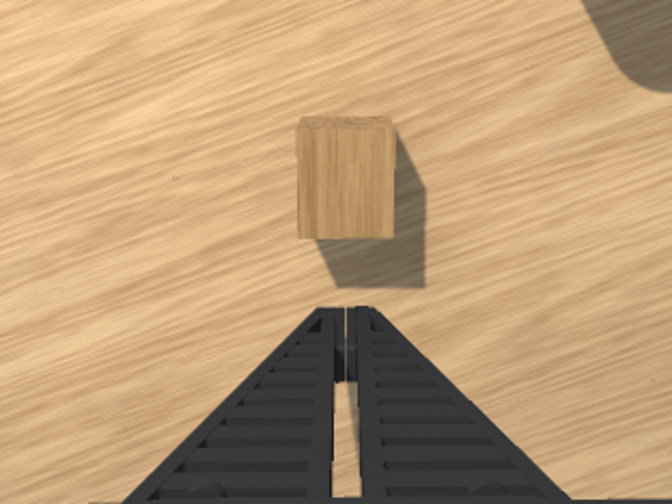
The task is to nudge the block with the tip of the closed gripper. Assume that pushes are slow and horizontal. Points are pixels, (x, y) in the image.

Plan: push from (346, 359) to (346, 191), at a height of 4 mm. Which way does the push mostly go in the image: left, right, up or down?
up

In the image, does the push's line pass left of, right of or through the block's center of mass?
Through it

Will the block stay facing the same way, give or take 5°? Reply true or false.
true
